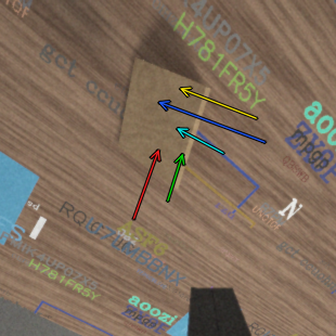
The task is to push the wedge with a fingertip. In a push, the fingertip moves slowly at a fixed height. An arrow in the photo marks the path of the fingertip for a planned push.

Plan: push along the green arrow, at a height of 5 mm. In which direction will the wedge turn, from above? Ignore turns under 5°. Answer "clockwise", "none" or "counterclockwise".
counterclockwise
